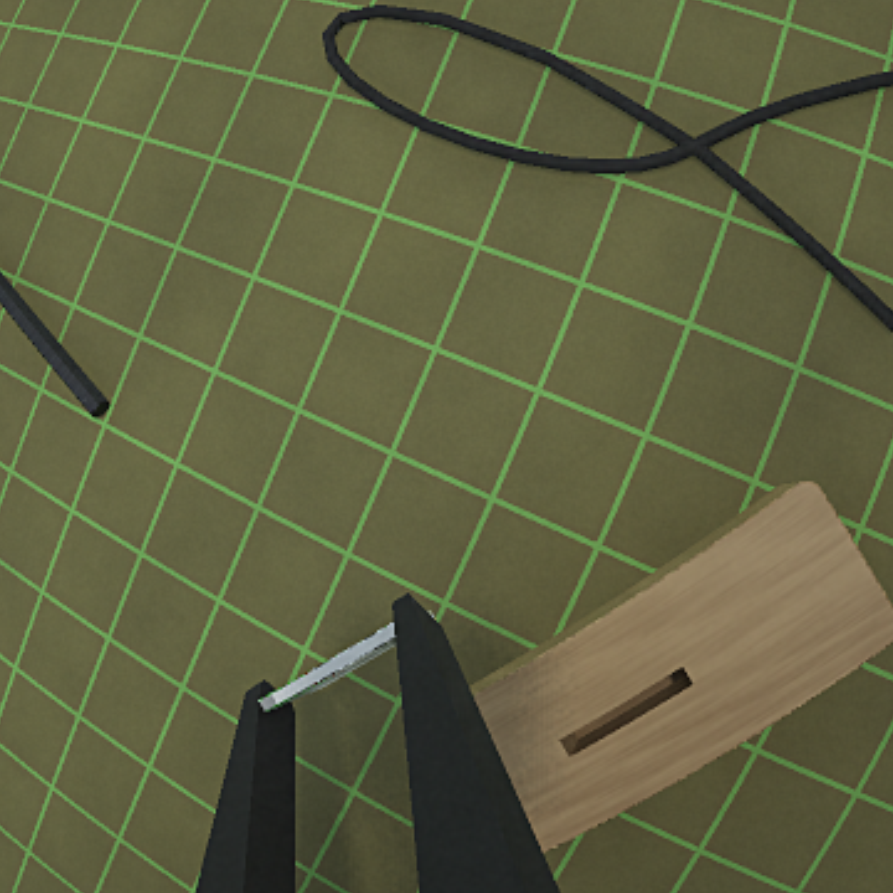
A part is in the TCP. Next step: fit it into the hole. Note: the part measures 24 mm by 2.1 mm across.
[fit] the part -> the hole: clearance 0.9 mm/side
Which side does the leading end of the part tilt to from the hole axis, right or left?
left

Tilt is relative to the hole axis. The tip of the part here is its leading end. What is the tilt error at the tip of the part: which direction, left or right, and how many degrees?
Left, 6.6°

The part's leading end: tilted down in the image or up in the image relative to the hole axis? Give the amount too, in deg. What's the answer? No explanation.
down, 4.0°

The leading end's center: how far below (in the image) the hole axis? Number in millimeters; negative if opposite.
-12

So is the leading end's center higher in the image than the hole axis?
yes

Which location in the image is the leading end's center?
(376, 649)

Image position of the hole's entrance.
(625, 713)

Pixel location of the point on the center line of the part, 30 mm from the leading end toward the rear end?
(331, 667)

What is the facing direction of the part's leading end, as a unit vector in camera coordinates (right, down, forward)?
[0.29, 0.20, 0.94]

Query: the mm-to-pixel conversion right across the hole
5.6

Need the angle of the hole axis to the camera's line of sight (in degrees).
13.8°

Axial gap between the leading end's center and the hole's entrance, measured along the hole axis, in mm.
Can't tell exactly when looking along the axis: roughly 0 to 13 mm. A look from the side would help.

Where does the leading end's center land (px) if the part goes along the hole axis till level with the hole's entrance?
(391, 642)

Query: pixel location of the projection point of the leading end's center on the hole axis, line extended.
(622, 724)

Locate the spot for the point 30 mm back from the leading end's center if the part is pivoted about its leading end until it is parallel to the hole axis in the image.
(309, 679)

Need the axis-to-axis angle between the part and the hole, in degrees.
7.7°
